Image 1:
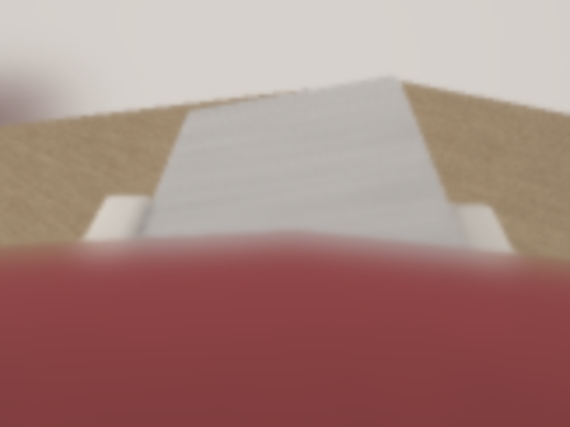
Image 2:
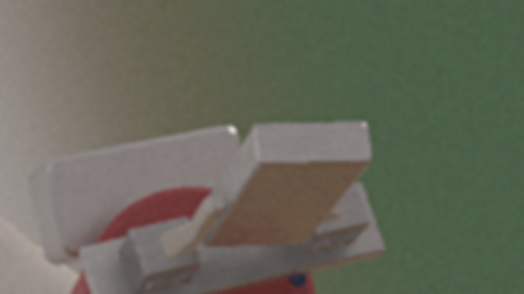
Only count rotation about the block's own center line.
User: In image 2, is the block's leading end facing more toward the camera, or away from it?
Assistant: toward
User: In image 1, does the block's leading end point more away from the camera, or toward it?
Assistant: away
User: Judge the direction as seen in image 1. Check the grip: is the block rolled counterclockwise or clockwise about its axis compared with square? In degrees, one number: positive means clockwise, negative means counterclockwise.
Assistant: -12
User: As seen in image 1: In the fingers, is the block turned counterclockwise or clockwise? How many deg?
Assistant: 12 degrees counterclockwise
